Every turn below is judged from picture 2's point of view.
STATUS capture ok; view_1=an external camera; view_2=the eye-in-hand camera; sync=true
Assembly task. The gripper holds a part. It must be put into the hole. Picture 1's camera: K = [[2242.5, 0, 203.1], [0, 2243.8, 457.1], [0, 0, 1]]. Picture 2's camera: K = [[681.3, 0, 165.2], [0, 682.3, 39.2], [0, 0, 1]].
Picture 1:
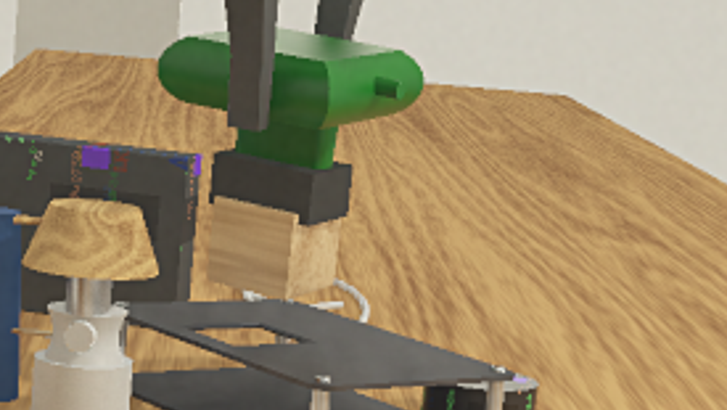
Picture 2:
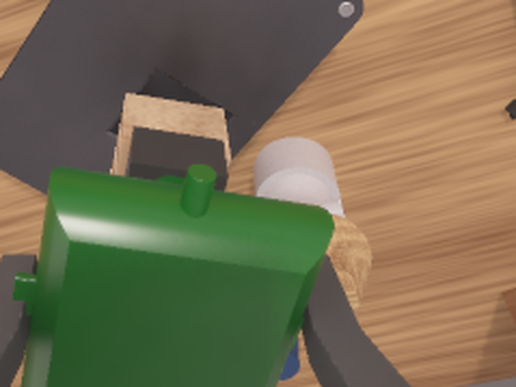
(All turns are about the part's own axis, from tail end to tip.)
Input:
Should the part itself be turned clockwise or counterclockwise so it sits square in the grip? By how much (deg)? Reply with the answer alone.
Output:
11° counterclockwise

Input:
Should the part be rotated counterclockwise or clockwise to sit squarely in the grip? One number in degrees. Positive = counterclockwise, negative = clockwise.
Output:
11

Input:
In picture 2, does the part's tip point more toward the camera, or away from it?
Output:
Away
